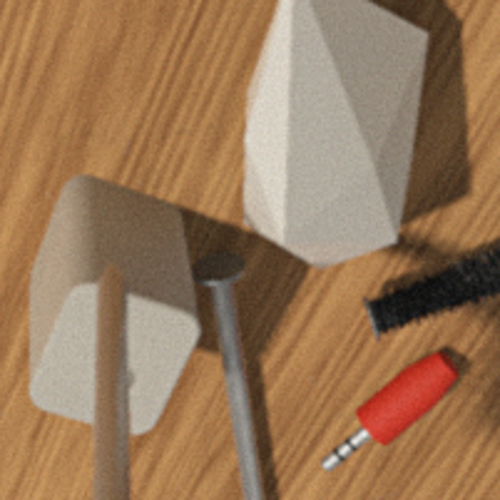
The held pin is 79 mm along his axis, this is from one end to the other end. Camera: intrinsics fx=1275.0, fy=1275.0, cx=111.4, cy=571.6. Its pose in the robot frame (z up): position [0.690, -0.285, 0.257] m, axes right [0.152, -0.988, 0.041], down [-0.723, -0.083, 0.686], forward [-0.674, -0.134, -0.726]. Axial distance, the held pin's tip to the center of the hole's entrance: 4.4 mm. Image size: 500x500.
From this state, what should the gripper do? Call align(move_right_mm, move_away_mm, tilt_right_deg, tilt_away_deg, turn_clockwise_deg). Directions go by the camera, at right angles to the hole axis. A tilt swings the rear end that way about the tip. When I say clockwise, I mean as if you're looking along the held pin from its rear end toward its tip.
align(-0.1, 25.8, 2, 2, 0)
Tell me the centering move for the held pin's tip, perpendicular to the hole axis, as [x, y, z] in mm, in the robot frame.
[-25.1, -5.6, 0.0]
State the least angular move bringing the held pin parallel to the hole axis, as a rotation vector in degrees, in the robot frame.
[3, -2, 0]
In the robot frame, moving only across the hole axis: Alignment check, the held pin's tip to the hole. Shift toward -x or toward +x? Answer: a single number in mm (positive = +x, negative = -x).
-25
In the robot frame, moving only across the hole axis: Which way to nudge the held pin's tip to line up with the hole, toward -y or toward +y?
-y
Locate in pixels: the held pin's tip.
(111, 264)
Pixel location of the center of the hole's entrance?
(120, 381)
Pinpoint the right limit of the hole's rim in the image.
(136, 380)
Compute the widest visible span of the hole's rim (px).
31 px
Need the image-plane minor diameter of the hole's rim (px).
26 px
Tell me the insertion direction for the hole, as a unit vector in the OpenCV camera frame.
[-0.04, -0.69, 0.73]
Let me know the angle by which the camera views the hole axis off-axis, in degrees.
35 degrees
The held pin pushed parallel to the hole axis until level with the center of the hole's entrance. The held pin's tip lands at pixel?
(110, 250)
